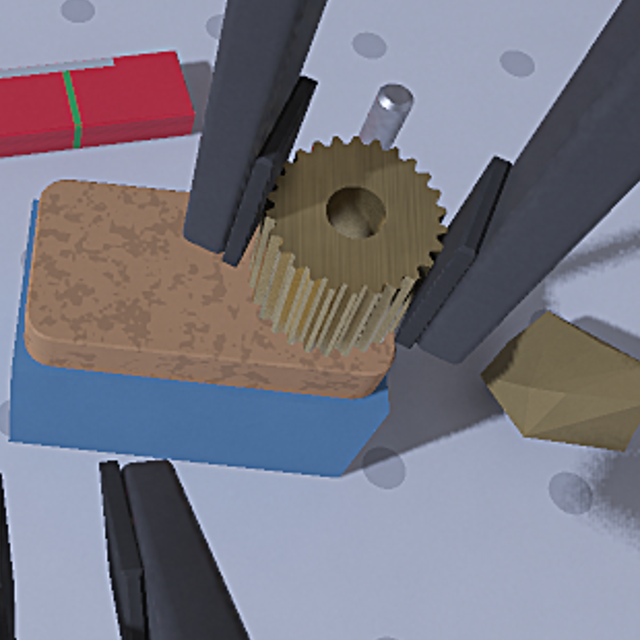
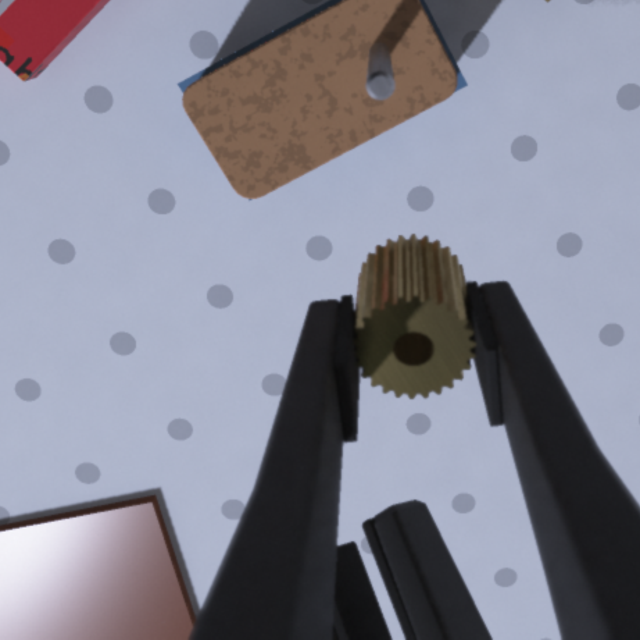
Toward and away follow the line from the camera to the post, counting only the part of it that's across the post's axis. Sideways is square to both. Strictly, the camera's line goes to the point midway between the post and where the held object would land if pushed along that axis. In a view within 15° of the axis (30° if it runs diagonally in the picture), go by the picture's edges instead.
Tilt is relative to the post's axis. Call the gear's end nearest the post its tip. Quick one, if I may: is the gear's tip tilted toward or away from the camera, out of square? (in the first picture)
Away
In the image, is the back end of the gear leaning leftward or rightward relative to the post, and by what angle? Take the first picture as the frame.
Leftward, 2.4°
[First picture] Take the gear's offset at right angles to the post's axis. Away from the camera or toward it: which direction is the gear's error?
Toward the camera.
